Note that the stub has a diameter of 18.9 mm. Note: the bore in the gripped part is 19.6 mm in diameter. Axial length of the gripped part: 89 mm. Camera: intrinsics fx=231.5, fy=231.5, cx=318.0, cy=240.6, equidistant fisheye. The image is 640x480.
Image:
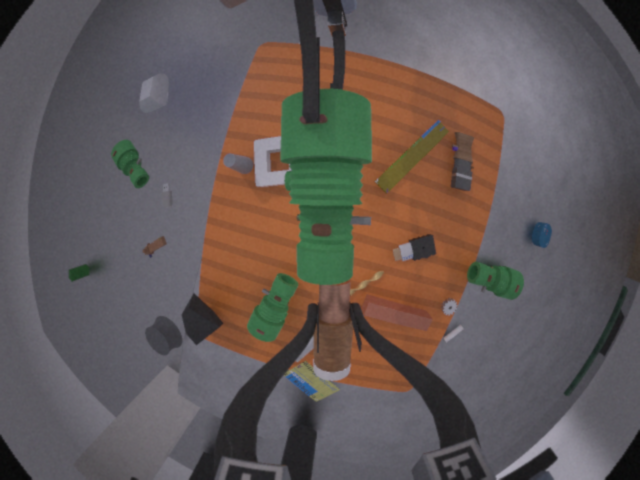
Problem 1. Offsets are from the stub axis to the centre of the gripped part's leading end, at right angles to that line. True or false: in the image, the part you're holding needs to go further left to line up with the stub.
False

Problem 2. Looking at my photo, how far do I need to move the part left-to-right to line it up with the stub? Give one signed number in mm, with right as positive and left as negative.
+5.6 mm

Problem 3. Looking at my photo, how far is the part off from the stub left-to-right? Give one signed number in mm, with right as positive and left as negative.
-5.6 mm

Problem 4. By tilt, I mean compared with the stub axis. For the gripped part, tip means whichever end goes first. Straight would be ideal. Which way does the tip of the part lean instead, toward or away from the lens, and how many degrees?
Away from the lens, 2°

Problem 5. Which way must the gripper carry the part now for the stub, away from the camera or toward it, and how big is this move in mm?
Away from the camera, 9.9 mm.

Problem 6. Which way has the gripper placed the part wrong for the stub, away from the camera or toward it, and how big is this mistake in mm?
Toward the camera, 9.9 mm.
